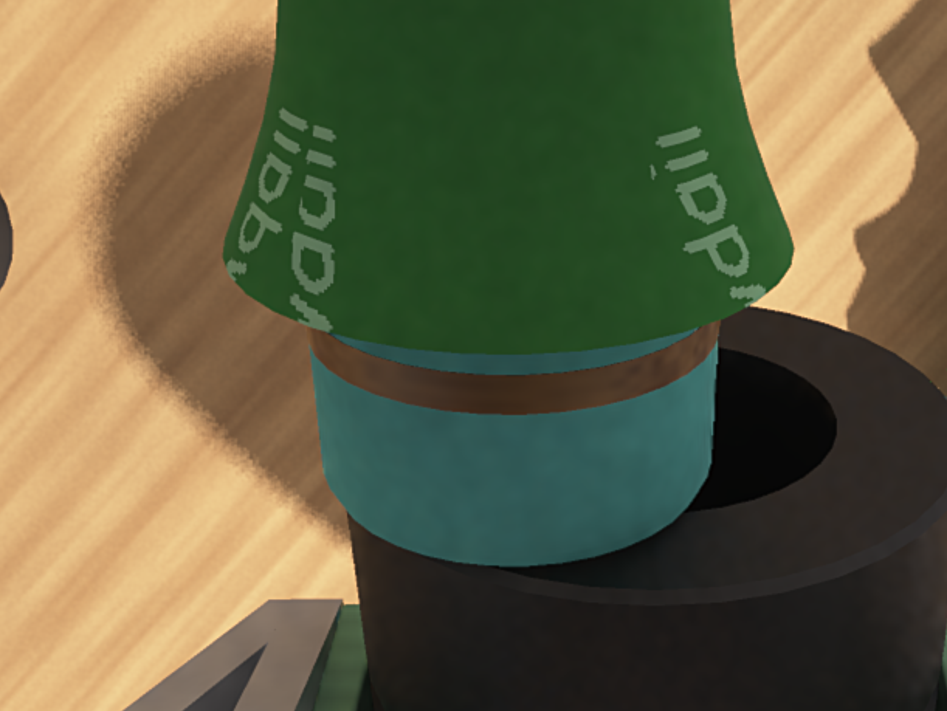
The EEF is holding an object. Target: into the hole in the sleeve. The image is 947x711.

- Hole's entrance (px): (654, 418)
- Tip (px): (519, 466)
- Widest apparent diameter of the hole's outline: 365 px
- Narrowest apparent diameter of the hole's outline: 171 px
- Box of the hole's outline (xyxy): [471, 342, 837, 512]
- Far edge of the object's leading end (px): (523, 385)
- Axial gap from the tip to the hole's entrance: 0.3 mm
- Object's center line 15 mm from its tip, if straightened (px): (497, 91)
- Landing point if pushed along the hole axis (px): (519, 473)
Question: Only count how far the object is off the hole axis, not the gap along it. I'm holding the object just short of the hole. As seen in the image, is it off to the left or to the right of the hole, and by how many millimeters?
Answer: To the left, 5.7 mm
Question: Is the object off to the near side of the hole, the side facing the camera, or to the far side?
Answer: near
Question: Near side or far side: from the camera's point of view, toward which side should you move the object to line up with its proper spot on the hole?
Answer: Far side
